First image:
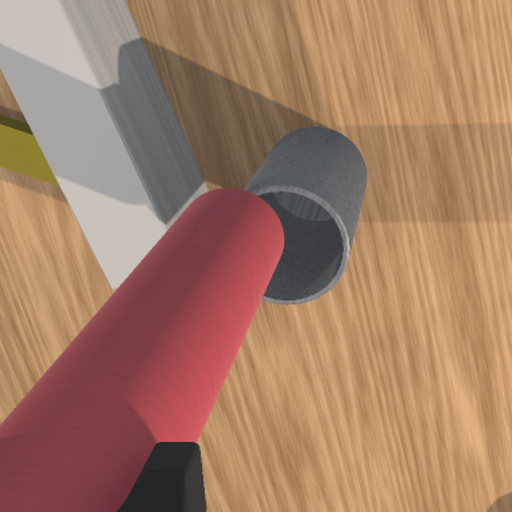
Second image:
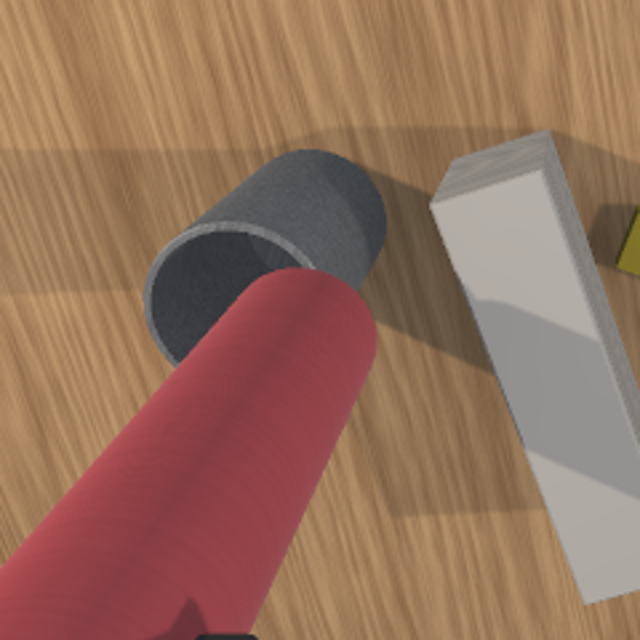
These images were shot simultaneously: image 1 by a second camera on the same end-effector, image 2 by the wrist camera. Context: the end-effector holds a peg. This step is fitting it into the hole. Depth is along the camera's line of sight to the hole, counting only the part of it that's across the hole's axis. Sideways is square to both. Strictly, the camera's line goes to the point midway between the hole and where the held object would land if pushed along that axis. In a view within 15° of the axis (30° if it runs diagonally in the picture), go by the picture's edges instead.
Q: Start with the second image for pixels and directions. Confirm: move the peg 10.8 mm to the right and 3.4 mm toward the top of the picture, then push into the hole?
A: No. That move goes the wrong way. Shift the peg 10.8 mm to the left and 3.4 mm toward the top of the picture. Then push it straight in.
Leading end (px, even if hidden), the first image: x=234, y=233
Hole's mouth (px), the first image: x=284, y=247
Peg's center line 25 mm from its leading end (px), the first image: x=200, y=286
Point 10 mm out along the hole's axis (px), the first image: x=275, y=267
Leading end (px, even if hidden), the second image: x=306, y=332
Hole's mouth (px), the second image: x=236, y=311
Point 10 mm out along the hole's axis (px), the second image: x=214, y=336
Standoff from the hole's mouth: 0.1 mm
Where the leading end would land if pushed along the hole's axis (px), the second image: x=307, y=331
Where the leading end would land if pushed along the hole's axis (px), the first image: x=234, y=233
